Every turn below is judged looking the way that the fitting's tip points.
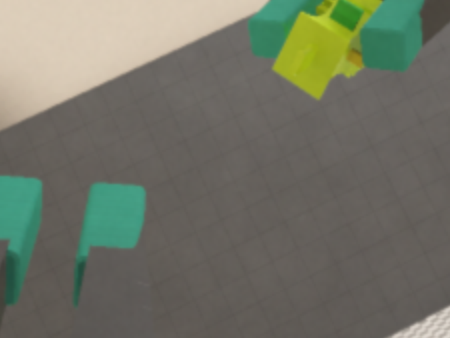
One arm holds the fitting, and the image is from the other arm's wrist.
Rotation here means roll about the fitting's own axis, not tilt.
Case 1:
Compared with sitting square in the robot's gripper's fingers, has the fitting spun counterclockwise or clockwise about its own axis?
counterclockwise
